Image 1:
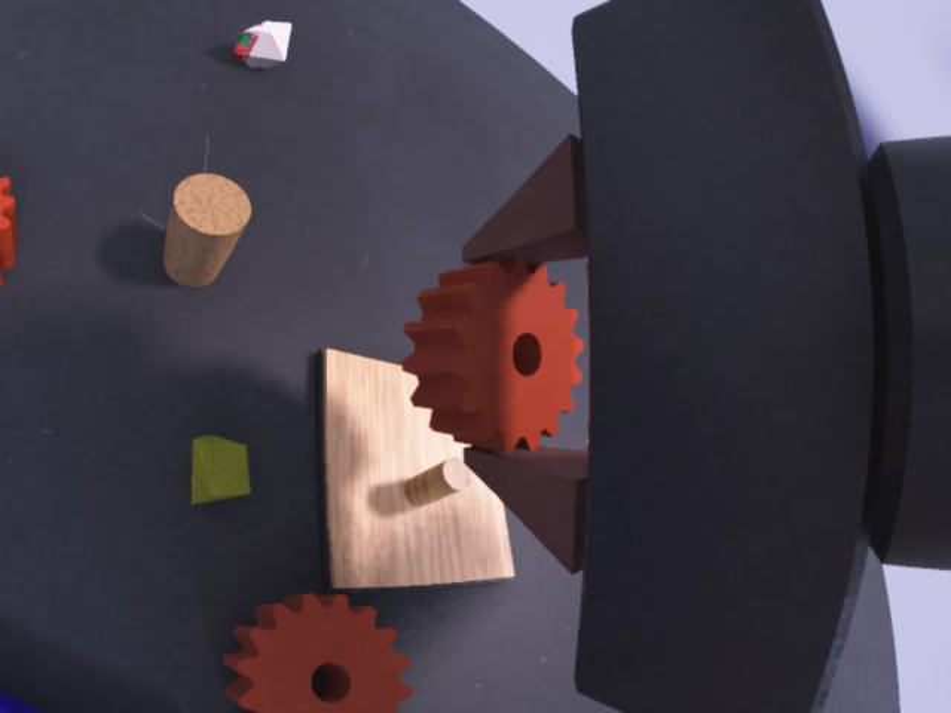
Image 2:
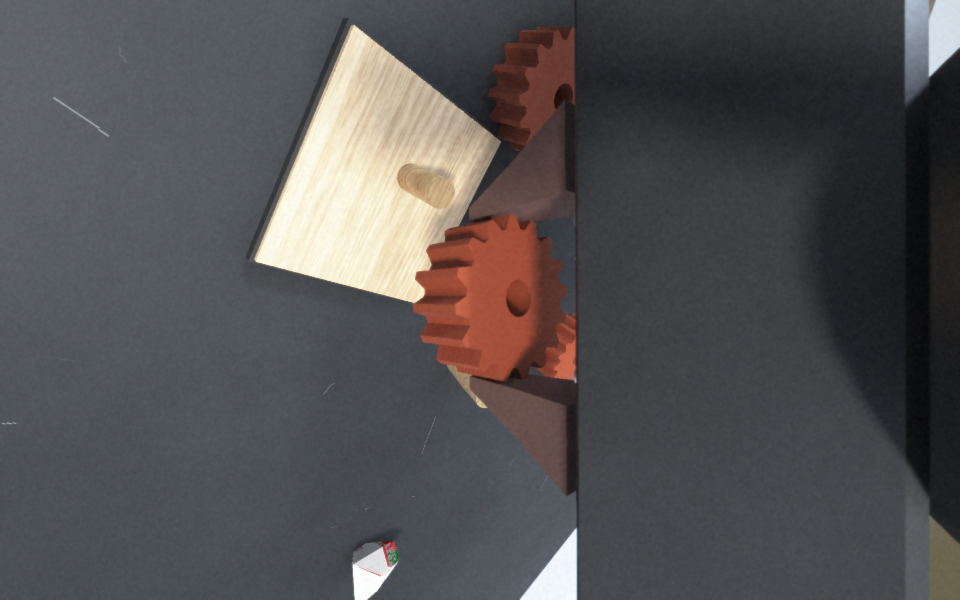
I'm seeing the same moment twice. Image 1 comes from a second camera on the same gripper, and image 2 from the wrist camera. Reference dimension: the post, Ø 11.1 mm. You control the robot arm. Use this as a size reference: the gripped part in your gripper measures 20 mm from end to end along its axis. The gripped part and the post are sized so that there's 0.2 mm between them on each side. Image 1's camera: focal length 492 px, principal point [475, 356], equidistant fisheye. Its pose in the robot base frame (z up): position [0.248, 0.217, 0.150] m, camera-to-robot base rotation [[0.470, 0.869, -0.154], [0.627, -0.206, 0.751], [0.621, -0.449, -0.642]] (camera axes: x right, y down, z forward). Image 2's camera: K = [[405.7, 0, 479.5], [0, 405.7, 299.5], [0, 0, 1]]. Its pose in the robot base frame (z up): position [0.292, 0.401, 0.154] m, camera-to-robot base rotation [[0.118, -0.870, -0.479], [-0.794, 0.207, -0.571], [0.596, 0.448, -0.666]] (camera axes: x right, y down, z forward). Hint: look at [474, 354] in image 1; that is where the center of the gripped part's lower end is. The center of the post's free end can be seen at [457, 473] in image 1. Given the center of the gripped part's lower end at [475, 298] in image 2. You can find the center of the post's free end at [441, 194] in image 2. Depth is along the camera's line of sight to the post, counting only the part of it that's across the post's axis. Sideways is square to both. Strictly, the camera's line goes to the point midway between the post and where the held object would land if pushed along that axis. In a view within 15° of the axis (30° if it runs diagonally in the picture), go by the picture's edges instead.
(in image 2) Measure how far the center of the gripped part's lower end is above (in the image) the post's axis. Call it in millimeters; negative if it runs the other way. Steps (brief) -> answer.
Leading end at [475, 298], post at [441, 194]
Gap along the axis ≈ 28.3 mm
Pushed straight on, it lands at [432, 266]
Its miss has a component of 65.7 px down in the image
Scale that way ≈ 2.68 px/mm
Offset = 65.7 / 2.68 = 24.5 mm
Answer: -24.5
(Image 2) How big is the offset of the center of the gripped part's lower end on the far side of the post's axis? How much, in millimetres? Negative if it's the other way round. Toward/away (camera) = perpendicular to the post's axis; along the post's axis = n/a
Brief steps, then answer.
Image 2: leading end at [475, 298], post at [441, 194]
Image 1: leading end at [474, 354], post at [457, 473]
Let g be the gap along the axis, d the offset away from image 2's camera, and s the offset downward in image 2
s ≈ 24.5 mm
In image 2 it looks 25.1 mm out along the axis: 0.59 g + 0.8 d - 0.11 s = 25.1
In image 1 it looks 18.8 mm out along the axis: 0.66 g - 0.65 d + 0.38 s = 18.8
Solving: g = 28.2 mm, d = 14.0 mm
Answer: +14.0
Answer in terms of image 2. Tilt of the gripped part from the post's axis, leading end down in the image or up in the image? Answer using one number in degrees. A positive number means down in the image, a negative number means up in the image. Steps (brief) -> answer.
Leading end at [475, 298]
10 mm back along its center line: [496, 298]
If it were straight, that would be at [493, 312]
The difference has a component of 13.1 px up in the image
At about 3.06 px/mm, that's 13.1 / 3.06 = 4.3 mm
Its tail end leans asin(4.3 / 10) = 25° that way, so its leading end points down in the image
Answer: +25
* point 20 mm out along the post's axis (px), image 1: [498, 453]
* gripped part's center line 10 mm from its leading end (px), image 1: [499, 354]
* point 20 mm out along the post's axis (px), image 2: [474, 210]
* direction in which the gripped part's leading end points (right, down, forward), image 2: [-0.68, 0.00, 0.73]
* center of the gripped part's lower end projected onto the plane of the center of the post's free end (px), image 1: [420, 394]
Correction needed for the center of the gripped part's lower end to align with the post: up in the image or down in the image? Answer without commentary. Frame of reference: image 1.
down
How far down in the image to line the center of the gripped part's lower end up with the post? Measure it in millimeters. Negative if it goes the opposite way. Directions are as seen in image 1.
+27.9
